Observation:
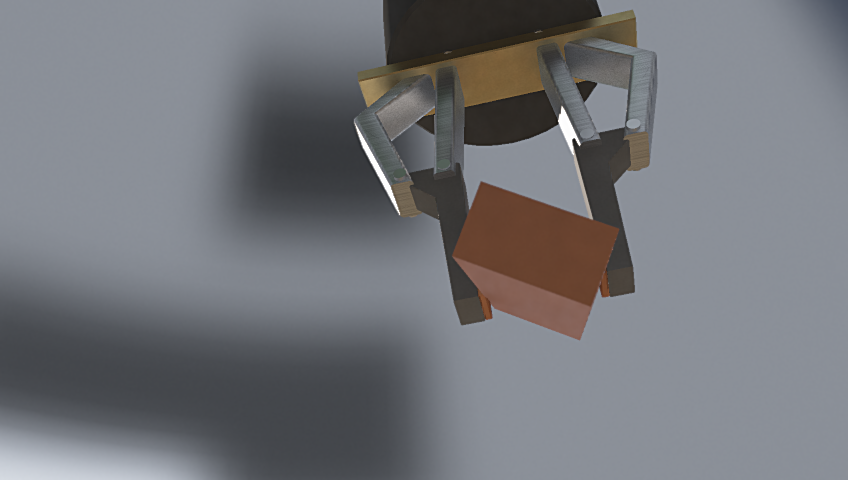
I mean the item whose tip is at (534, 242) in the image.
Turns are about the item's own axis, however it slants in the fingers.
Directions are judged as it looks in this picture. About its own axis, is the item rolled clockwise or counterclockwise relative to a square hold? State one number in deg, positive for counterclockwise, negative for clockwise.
-31
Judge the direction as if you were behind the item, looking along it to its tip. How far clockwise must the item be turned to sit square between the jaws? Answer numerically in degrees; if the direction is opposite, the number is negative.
31
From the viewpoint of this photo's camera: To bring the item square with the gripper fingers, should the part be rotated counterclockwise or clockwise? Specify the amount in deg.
31° counterclockwise
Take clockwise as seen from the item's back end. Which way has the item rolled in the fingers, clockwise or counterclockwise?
Counterclockwise
